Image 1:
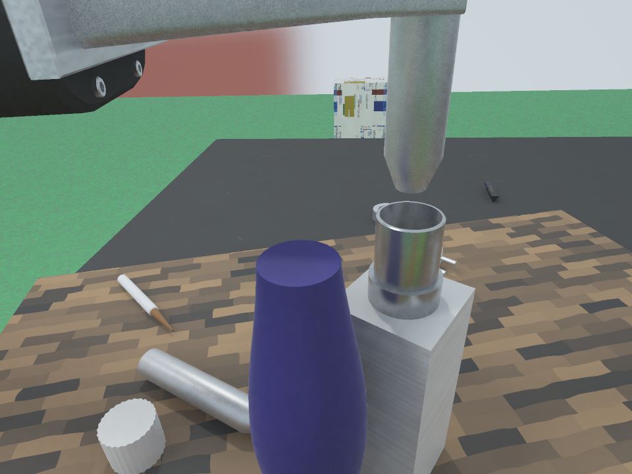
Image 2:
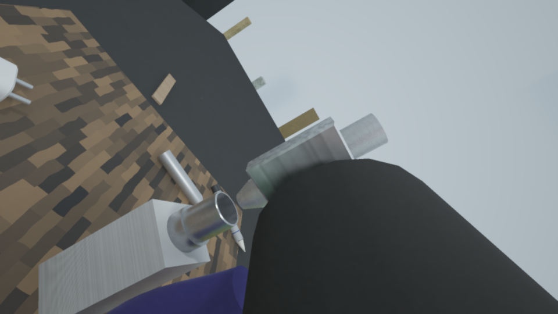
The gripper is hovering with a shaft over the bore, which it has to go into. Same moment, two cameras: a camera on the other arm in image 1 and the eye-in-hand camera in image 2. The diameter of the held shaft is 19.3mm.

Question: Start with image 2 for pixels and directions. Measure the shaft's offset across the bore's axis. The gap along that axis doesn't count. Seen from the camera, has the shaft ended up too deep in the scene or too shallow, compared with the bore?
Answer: Too shallow
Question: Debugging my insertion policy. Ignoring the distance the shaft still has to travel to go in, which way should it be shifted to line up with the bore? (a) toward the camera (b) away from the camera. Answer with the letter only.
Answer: b
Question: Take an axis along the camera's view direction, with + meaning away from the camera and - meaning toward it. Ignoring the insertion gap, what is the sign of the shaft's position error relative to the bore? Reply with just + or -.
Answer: -
